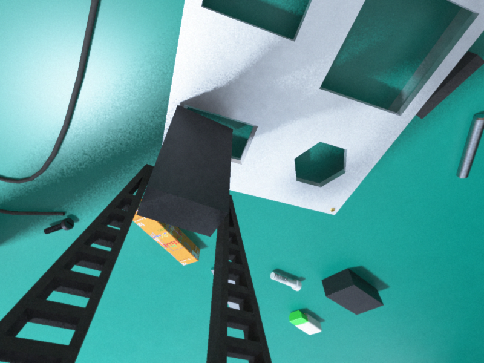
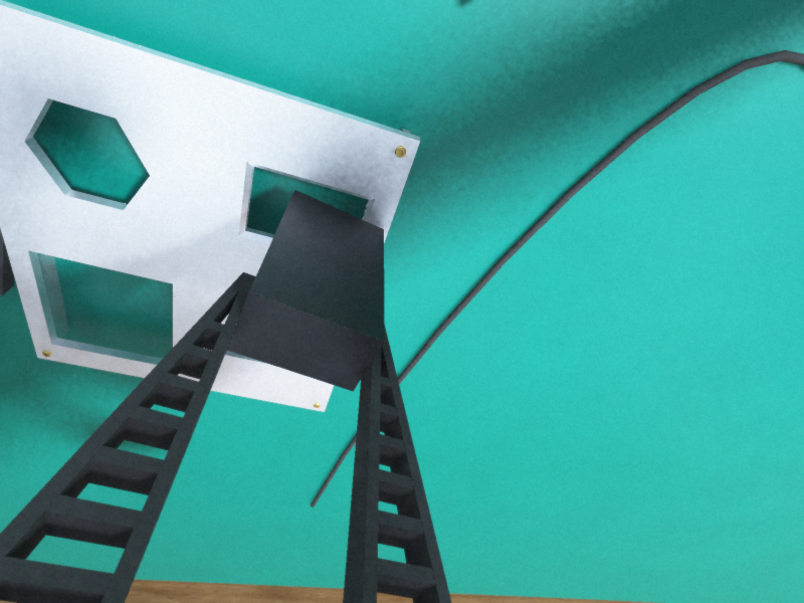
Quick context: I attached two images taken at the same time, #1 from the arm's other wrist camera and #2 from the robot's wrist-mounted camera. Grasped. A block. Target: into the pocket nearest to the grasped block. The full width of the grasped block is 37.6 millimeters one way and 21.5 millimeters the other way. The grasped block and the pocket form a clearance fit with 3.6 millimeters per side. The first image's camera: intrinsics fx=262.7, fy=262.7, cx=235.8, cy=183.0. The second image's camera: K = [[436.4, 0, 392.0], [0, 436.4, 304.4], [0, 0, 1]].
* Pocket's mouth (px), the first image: (215, 137)
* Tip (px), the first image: (200, 130)
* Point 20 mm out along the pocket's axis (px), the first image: (213, 153)
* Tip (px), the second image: (330, 232)
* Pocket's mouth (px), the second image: (304, 218)
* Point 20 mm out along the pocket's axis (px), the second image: (296, 244)
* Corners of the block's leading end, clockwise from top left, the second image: (295, 189), (383, 229), (361, 270), (277, 235)
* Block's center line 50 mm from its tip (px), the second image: (315, 303)
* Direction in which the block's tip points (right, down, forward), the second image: [-0.02, -0.58, 0.82]
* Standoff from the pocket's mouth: 1.3 mm
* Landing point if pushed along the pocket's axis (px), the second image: (330, 230)
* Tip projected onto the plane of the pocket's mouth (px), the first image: (200, 129)
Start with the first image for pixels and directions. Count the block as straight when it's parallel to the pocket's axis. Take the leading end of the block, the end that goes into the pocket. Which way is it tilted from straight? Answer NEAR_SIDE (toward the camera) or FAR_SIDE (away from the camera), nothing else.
NEAR_SIDE
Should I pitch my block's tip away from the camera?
Yes.
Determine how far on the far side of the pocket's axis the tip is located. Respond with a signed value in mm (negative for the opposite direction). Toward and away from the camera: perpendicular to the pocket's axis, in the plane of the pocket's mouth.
-3.5
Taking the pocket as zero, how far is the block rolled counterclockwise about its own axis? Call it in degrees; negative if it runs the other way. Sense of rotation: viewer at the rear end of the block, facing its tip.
-9
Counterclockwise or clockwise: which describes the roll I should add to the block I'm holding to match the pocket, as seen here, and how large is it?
Counterclockwise, 9°.
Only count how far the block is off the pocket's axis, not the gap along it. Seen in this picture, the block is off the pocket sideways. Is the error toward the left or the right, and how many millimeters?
Toward the left, 10.9 mm
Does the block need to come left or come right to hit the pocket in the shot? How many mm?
Right, 10.9 mm
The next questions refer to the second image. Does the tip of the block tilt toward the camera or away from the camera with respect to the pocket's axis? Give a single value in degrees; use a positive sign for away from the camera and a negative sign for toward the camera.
4
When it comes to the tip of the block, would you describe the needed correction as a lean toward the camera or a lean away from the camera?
Toward
